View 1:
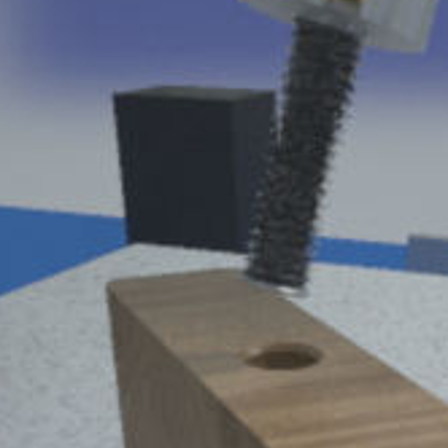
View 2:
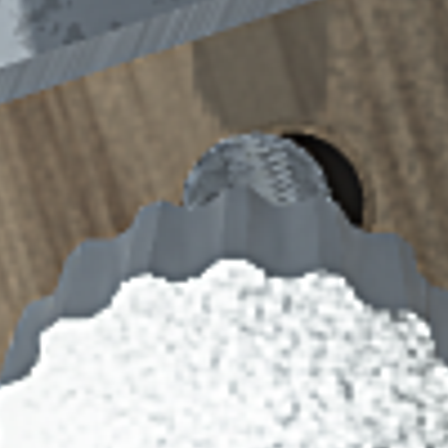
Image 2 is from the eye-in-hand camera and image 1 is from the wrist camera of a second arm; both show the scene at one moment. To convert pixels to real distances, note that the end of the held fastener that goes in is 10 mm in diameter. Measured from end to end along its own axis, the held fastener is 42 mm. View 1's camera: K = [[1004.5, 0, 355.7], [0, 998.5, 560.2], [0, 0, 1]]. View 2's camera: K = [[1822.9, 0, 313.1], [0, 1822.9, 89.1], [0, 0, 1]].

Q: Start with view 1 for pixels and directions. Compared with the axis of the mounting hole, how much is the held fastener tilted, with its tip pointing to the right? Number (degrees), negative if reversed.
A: -15
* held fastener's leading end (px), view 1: (273, 288)
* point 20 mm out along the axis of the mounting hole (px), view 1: (276, 208)
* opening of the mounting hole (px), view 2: (291, 204)
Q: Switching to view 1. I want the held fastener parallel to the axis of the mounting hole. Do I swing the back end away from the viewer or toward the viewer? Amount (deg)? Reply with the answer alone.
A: toward, 9°
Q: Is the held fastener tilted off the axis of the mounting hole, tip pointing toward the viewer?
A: yes
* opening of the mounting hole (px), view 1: (281, 356)
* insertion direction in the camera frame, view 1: [-0.01, 0.86, 0.50]
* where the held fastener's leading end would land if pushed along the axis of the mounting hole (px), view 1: (275, 358)
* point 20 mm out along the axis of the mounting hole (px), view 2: (245, 227)
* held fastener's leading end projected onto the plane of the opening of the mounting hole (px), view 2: (278, 192)
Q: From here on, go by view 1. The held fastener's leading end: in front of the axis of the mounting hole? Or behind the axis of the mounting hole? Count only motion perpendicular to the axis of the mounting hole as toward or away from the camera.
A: in front
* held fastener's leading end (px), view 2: (256, 201)
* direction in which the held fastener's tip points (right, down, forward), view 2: [-0.01, -0.27, 0.96]
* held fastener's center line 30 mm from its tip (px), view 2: (247, 397)
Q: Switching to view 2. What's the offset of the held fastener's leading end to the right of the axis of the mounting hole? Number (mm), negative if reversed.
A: -0.9
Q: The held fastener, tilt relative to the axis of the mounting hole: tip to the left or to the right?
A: left
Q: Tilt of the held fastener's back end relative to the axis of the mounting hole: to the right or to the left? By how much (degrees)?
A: right, 8°
